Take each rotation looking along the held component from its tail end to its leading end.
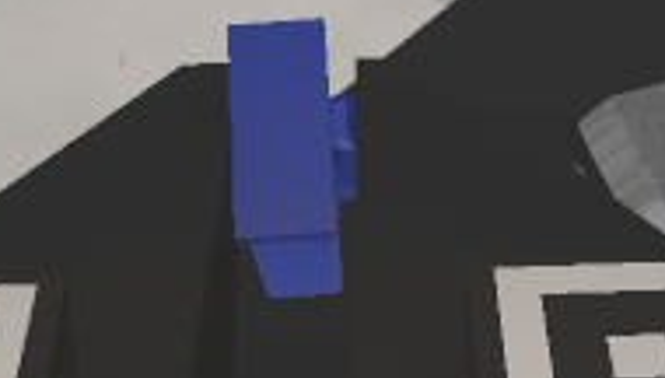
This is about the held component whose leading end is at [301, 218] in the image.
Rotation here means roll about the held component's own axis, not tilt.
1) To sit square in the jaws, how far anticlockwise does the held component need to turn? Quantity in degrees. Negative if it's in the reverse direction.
-2

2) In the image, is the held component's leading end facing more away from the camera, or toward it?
Away
